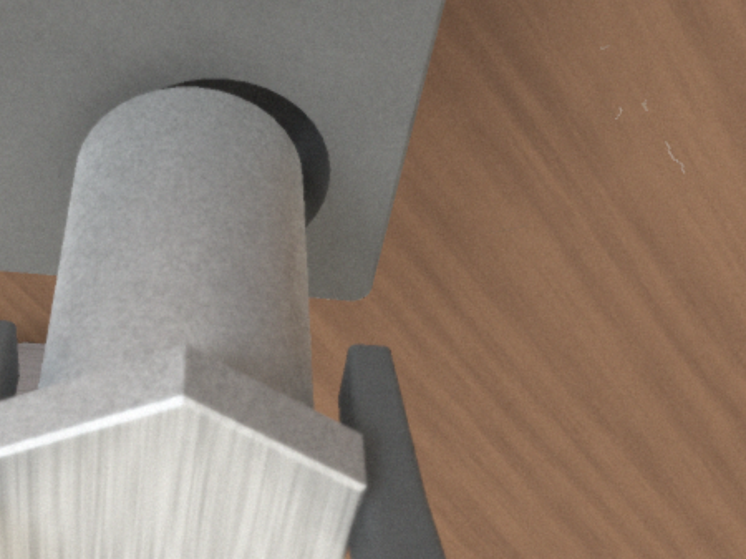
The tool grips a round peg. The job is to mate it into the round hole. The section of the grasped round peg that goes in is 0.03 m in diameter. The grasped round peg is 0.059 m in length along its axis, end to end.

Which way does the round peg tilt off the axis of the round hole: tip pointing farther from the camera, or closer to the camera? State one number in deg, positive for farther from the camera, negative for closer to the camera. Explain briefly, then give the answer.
If it were straight, the round peg would be seen about 37° from end-on
It's seen about 37° from end-on
Its tail end leans 37 - 37 = 0°
Answer: 0

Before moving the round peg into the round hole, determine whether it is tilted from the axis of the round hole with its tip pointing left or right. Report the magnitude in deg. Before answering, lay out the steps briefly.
Tip at (188,174)
50 mm back along its center line: (171,466)
If it were straight, that would be at (168,466)
The difference has a component of 3.0 px right
At about 9.59 px/mm, that's 3.0 / 9.59 = 0.3 mm
Its tail end leans asin(0.3 / 50) = 0° that way
Answer: 0°

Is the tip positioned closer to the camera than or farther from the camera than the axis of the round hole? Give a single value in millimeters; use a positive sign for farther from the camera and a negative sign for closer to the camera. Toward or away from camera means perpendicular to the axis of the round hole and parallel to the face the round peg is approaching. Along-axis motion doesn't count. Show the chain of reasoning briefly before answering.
Tip at (188,174), round hole at (214,176)
Gap along the axis ≈ 3.0 mm
Pushed straight in, it lands at (189,160)
Its miss has a component of 14.3 px closer to the camera
Scale that way ≈ 5.91 px/mm
Offset = 14.3 / 5.91 = 2.4 mm
Answer: -2.4

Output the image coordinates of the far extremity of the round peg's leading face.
(184,247)

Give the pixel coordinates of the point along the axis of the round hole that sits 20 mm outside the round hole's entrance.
(209,274)

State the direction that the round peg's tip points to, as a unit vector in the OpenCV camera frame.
[0.08, -0.70, 0.71]

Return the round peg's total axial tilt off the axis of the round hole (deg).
0°

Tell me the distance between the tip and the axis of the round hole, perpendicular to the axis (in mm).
4.3 mm
